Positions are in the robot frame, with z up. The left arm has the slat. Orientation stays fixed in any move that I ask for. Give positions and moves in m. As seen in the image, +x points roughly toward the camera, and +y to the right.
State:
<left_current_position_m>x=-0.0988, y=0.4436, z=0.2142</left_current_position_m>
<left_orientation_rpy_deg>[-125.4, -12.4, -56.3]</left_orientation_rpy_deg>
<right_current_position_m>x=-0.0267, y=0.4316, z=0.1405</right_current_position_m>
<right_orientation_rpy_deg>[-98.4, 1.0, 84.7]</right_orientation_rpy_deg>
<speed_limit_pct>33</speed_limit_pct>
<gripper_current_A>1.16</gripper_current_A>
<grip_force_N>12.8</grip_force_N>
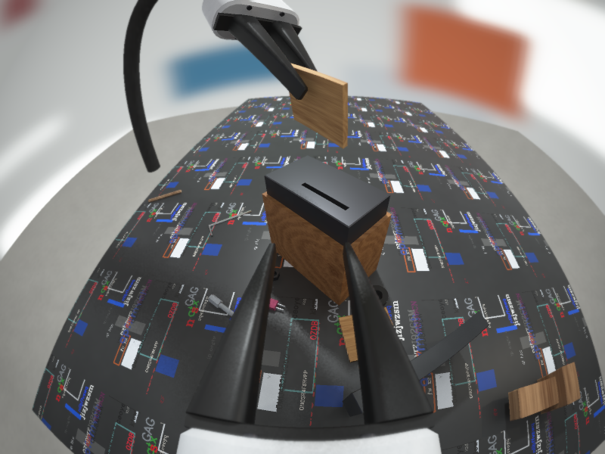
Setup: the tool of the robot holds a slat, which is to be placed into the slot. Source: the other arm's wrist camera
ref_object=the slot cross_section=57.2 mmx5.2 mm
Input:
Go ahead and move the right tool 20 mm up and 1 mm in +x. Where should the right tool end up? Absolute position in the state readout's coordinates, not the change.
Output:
x=-0.0257, y=0.4316, z=0.1605
